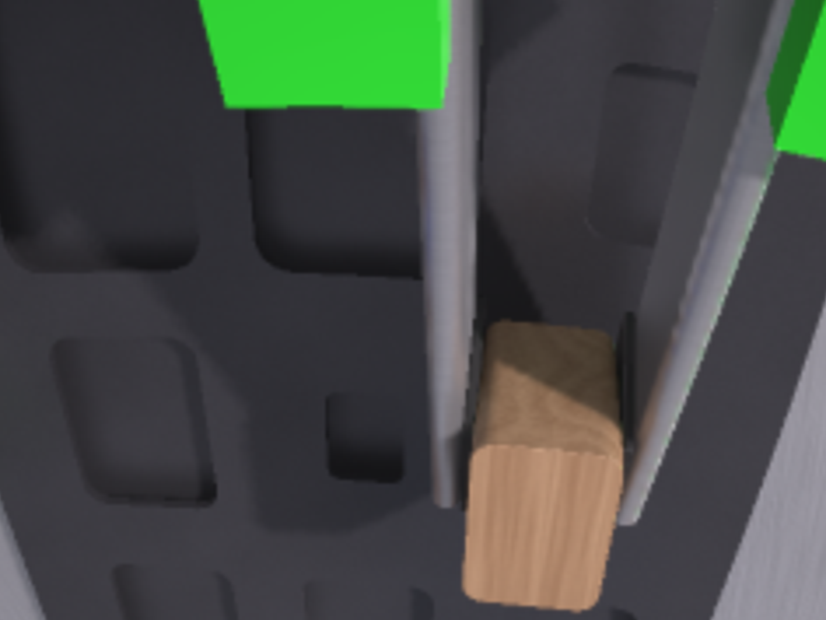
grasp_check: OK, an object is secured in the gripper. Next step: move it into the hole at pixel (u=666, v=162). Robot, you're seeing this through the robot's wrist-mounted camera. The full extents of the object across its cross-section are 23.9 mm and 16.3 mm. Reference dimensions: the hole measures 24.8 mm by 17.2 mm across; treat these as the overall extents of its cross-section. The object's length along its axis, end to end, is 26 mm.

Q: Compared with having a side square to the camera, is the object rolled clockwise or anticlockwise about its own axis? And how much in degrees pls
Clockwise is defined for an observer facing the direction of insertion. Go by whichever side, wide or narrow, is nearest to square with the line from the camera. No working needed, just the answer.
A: 4° clockwise
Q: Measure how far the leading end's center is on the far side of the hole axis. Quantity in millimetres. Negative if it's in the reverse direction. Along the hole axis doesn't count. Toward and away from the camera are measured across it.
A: 28.4
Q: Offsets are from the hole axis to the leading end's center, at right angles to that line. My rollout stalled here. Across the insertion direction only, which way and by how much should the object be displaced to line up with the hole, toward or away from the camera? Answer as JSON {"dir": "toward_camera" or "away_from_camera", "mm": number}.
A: {"dir": "toward_camera", "mm": 28.4}
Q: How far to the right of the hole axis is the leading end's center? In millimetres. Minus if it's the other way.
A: -18.6
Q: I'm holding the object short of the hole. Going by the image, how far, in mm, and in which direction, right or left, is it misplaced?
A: 18.6 mm, left
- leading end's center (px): (542, 402)
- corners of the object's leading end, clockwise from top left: (486, 318), (617, 332), (592, 477), (476, 465)
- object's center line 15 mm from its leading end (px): (540, 472)
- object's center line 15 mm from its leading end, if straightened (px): (541, 474)
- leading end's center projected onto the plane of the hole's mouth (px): (543, 357)
